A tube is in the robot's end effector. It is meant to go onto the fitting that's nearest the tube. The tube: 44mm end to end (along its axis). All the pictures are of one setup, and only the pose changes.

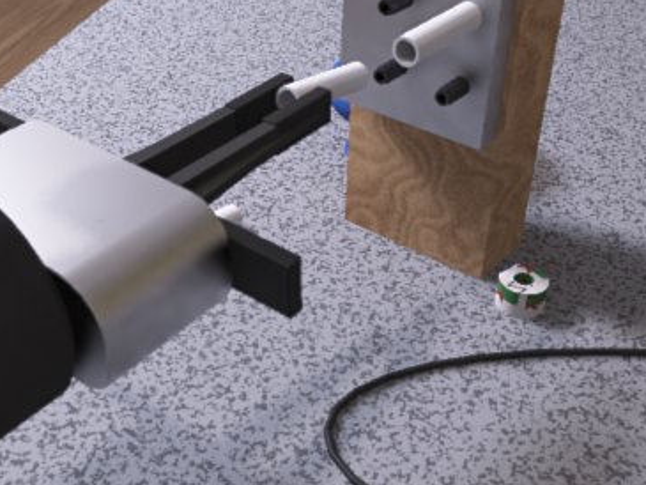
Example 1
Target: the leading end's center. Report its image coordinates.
(358, 76)
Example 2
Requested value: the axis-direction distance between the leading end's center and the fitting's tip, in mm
12

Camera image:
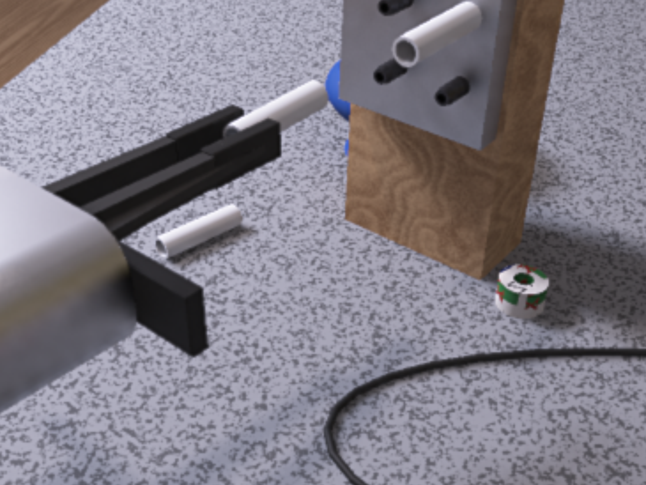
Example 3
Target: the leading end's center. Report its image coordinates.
(317, 94)
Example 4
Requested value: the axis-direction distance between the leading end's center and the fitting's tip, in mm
41

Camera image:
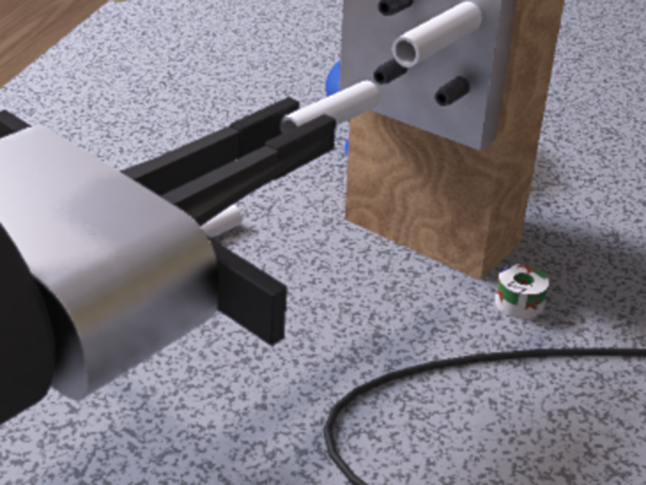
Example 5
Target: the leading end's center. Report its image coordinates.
(369, 94)
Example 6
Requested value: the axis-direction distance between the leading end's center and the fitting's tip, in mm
14

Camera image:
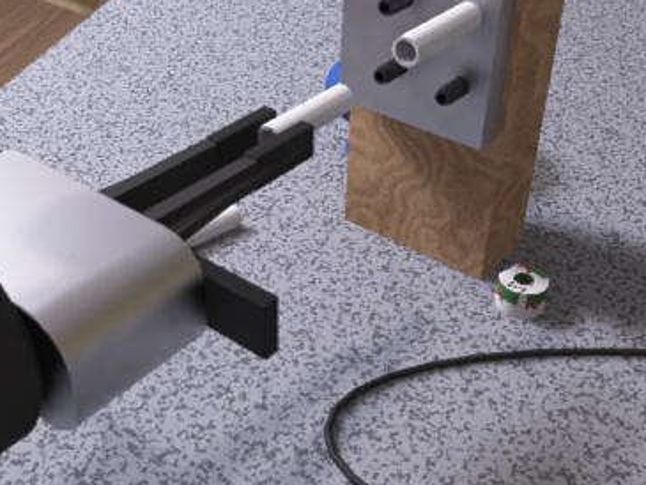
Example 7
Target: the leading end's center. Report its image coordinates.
(343, 97)
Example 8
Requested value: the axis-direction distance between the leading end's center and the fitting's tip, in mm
24

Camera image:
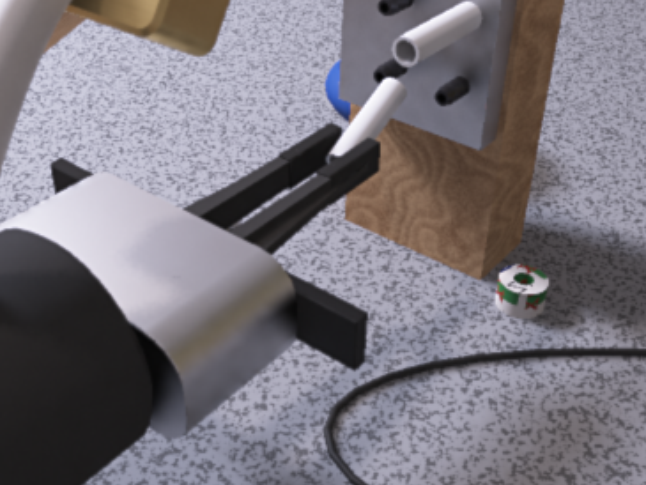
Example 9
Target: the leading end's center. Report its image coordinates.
(395, 88)
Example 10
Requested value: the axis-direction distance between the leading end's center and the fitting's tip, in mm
2

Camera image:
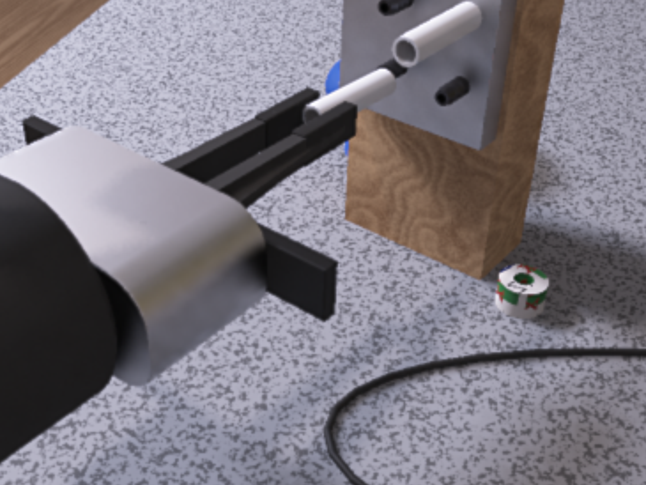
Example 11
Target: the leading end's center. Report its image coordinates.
(385, 81)
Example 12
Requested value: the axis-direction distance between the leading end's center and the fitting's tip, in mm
2

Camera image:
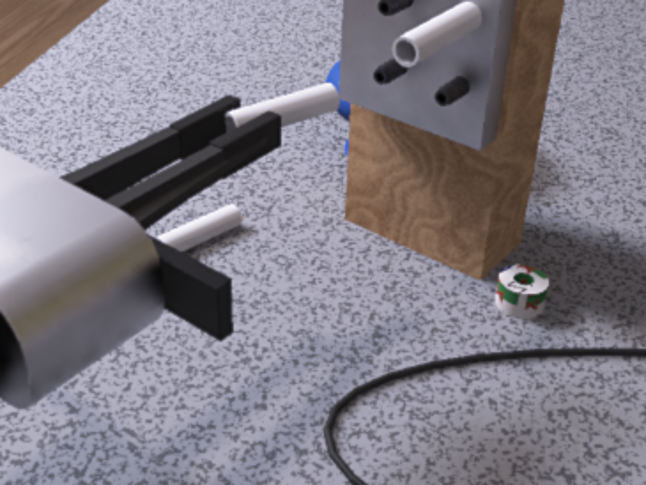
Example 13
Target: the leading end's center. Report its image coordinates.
(331, 96)
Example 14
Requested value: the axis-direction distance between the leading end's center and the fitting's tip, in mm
29

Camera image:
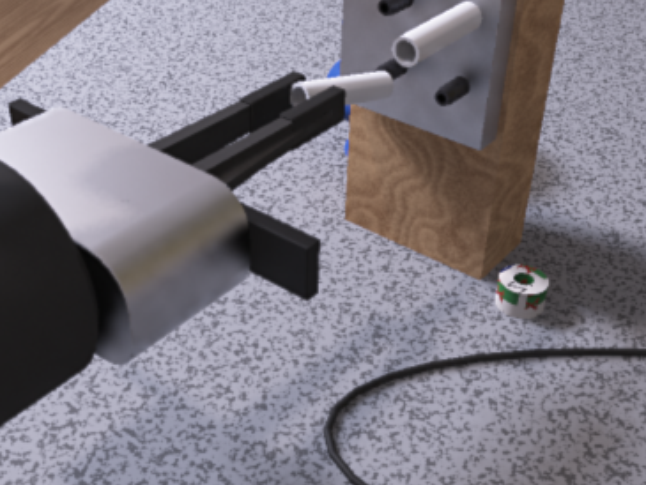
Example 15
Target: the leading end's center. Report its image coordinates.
(384, 85)
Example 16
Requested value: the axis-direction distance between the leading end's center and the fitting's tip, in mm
3
